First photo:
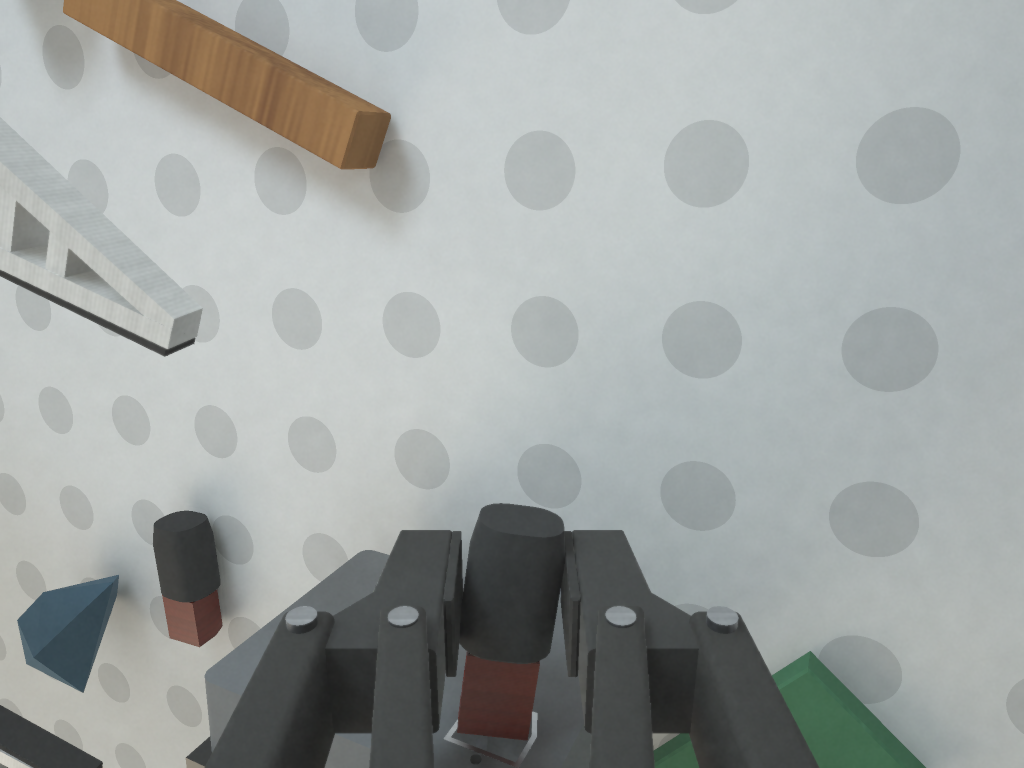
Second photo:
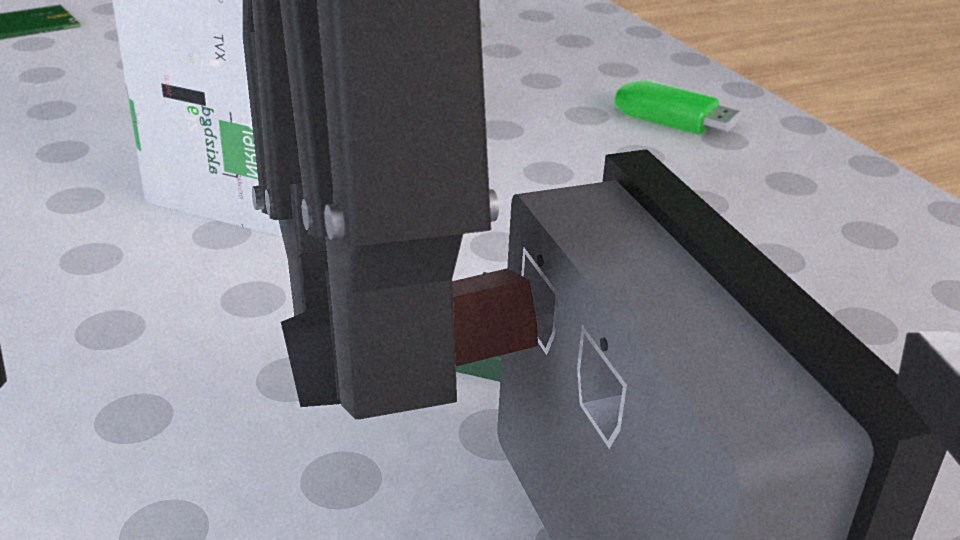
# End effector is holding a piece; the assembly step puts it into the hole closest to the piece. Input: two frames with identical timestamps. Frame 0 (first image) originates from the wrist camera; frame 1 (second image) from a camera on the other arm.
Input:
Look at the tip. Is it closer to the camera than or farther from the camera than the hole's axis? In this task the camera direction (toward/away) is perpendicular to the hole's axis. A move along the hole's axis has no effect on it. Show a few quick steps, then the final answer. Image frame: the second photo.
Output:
The second photo: tip at [524, 306], hole at [537, 304]
The first photo: tip at [492, 716], hole at [497, 727]
Let g be the gap along the axis, d the offset away from the second photo's camera, and s the offset downward in the second photo
s ≈ 0.1 mm
In the second photo it looks 2.3 mm out along the axis: 0.94 g + 0.35 d = 2.3
In the first photo it looks -0.9 mm across the axis (right is positive): 0.97 d - 0.23 s = -0.9
Solving: g = 2.8 mm, d = -0.9 mm
So: closer
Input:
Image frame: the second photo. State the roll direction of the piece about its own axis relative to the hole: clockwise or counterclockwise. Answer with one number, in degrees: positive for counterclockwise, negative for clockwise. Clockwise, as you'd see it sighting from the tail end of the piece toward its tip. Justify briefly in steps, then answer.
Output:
Across its tip, its midline runs from [518, 273] to [530, 340]
Matched to the hole, that would run from [523, 278] to [526, 334]
So it's rolled about 24° counterclockwise
So: 24
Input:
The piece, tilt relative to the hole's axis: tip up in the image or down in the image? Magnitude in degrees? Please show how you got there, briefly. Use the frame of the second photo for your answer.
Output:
Tip at [524, 306]
30 mm back along its center line: [352, 348]
If it were straight, that would be at [352, 337]
The difference has a component of 11.3 px down in the image
At about 6.13 px/mm, that's 11.3 / 6.13 = 1.8 mm
Its tail end leans asin(1.8 / 30) = 3° that way, so its tip points up in the image
So: up, 3°
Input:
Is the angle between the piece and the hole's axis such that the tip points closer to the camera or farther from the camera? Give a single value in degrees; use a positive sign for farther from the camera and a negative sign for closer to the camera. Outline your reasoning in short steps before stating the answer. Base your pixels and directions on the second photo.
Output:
Tip at [524, 306]
30 mm back along its center line: [352, 348]
If it were straight, that would be at [352, 337]
The difference has a component of 3.4 px farther from the camera
At about 1.06 px/mm, that's 3.4 / 1.06 = 3.2 mm
Its tail end leans asin(3.2 / 30) = 6° that way, so its tip points closer to the camera
So: -6
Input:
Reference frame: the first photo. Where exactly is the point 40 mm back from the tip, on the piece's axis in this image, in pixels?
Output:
[521, 521]
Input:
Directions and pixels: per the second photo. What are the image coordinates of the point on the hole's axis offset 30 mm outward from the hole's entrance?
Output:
[368, 334]
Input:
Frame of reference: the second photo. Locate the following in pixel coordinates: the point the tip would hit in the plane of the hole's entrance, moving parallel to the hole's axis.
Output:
[539, 304]
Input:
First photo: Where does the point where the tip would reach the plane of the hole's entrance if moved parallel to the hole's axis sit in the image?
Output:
[492, 728]
